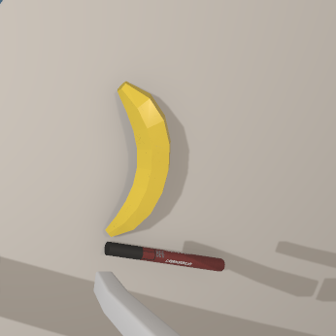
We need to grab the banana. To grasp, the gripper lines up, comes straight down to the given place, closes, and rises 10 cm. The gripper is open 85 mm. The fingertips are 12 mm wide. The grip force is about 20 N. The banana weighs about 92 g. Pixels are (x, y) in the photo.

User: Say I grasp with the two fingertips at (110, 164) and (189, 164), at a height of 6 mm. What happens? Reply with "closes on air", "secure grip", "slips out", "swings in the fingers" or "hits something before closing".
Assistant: secure grip
